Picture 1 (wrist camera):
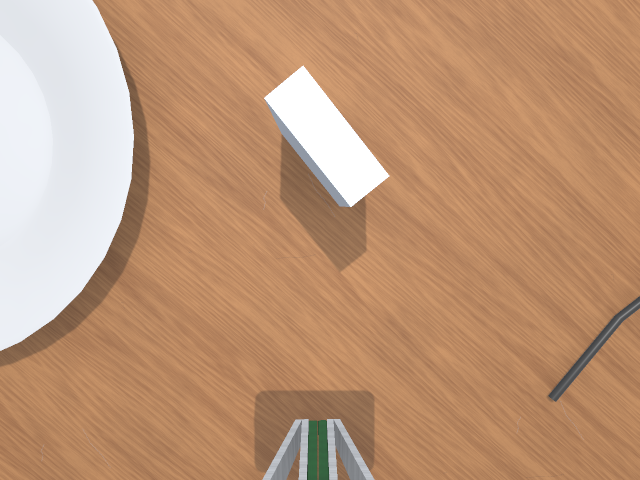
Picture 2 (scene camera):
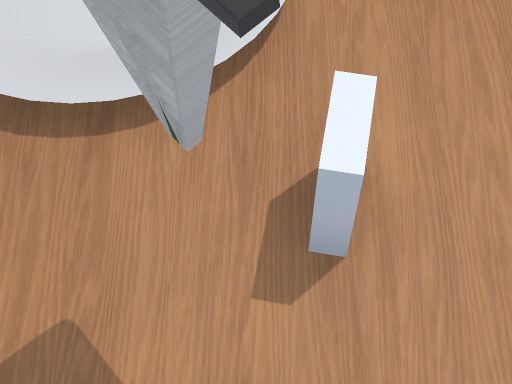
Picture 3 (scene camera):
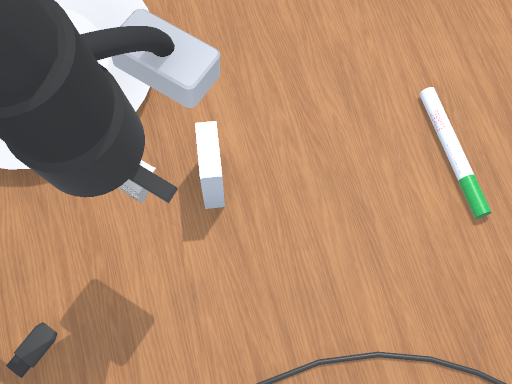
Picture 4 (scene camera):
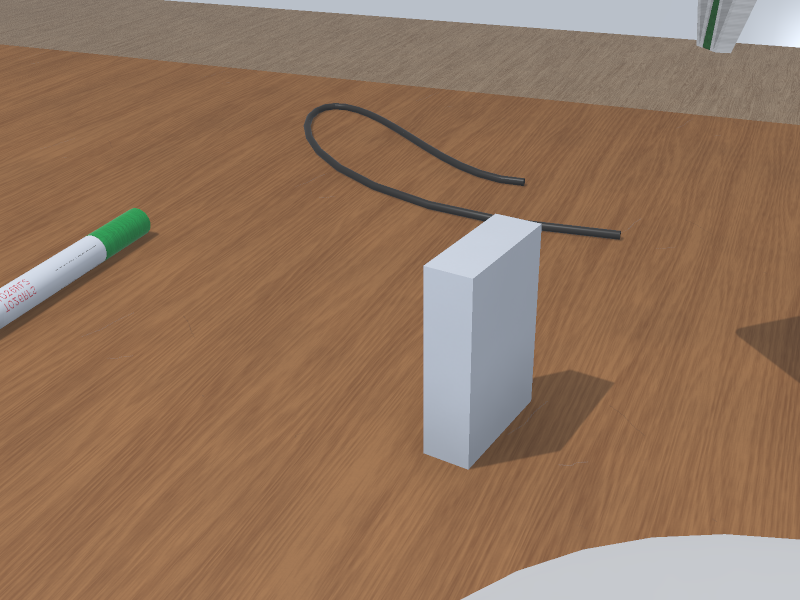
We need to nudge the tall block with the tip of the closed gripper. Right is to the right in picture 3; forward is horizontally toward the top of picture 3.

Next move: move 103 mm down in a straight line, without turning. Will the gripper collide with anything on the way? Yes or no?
No
